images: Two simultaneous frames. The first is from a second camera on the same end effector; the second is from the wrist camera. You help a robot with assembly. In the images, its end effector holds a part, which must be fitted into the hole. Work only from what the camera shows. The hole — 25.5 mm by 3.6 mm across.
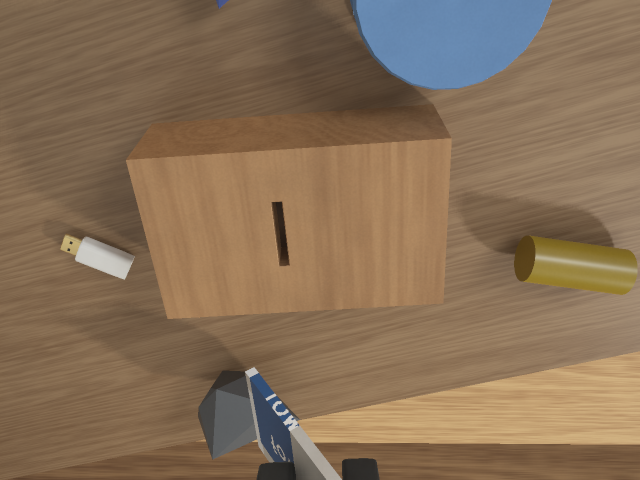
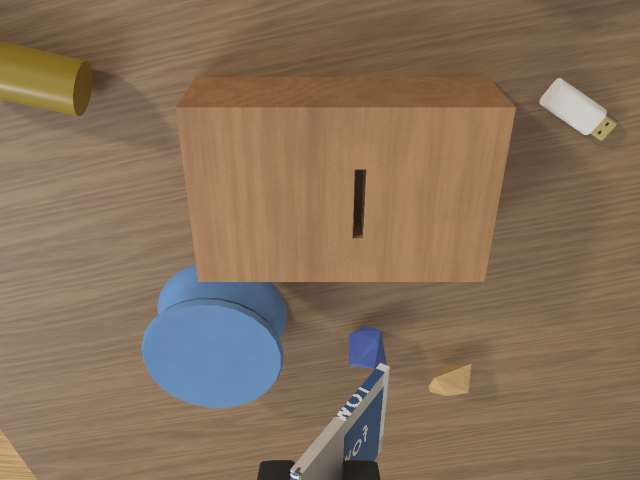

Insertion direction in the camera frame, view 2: [0.00, -0.51, 0.86]
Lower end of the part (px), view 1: [256, 408]
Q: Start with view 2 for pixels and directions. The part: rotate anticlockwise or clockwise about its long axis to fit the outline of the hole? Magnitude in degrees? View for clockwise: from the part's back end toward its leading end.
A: 0°
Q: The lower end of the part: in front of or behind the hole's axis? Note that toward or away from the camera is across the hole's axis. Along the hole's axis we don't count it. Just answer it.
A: Behind
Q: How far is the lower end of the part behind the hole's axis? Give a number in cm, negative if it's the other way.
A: +0.6
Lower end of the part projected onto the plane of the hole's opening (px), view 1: [278, 220]
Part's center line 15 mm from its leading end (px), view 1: [292, 458]
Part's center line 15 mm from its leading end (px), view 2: [345, 454]
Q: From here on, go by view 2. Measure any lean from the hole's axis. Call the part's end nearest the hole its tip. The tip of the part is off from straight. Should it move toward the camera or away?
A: toward
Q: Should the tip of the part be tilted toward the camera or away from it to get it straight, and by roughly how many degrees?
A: Toward the camera, 9°
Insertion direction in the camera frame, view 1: [0.00, -0.51, 0.86]
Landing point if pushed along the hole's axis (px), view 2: [358, 220]
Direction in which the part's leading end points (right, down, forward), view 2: [0.55, -0.39, 0.74]
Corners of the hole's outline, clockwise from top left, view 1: [271, 202], [281, 201], [289, 265], [279, 266]
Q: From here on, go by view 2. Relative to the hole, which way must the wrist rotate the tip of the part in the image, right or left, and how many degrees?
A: Left, 32 degrees
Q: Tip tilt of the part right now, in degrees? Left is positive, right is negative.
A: -32°
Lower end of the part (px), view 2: [381, 407]
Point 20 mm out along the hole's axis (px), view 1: [276, 268]
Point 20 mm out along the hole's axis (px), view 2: [363, 236]
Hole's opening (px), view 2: [359, 205]
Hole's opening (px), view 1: [280, 235]
